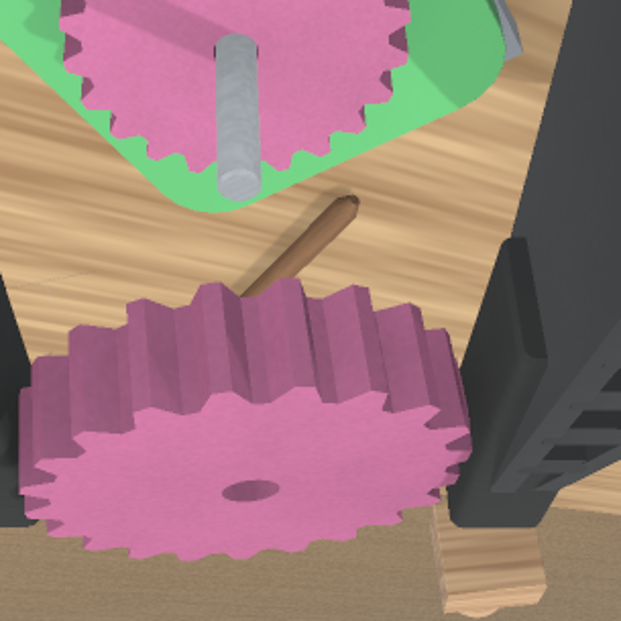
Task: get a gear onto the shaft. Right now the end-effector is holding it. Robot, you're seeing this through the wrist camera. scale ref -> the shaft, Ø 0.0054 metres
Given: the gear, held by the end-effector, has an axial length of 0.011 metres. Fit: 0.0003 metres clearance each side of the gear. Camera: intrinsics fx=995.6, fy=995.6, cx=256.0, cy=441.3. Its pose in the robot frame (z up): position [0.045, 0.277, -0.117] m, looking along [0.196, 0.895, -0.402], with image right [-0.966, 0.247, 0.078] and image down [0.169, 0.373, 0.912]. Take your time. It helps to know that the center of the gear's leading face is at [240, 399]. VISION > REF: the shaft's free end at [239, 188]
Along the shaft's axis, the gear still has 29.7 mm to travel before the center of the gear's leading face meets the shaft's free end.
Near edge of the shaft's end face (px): [239, 175]
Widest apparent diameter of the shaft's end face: 37 px
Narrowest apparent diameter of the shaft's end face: 26 px
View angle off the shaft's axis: 47.4°
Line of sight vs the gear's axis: 63.8°
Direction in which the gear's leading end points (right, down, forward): [-0.11, -0.91, 0.40]
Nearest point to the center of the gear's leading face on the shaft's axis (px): [244, 399]
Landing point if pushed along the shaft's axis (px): [235, 188]
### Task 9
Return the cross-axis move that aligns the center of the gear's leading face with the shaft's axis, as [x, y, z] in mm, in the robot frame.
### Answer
[-0.5, 0.2, 0.0]
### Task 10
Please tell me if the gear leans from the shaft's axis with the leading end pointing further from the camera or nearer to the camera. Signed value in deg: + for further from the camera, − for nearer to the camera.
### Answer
-4.5
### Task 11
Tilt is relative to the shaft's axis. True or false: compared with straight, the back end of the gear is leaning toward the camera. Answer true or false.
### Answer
false
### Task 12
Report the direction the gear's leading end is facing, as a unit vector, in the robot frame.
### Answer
[0.03, -0.01, -1.00]
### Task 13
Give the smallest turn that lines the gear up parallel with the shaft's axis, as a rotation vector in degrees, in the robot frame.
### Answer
[6, 3, 0]
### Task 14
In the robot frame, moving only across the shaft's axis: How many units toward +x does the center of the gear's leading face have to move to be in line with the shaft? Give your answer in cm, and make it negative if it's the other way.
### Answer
0.0
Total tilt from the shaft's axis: 6.5°
